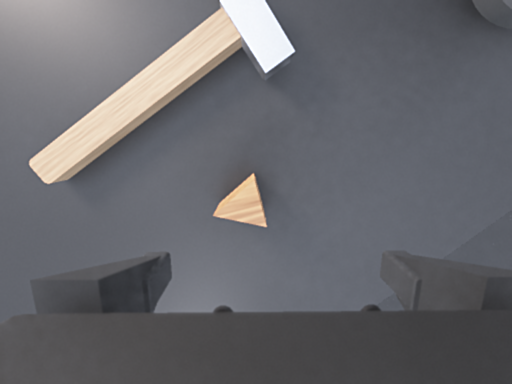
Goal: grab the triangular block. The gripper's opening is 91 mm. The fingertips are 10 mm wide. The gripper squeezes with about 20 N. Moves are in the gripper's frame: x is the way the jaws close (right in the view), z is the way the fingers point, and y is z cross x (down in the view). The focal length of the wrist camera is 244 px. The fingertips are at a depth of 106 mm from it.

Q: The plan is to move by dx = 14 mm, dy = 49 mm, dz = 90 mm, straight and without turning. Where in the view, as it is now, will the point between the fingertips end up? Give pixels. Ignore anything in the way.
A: (282, 265)

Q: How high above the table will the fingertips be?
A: 20 mm

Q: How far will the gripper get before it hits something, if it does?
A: All the way
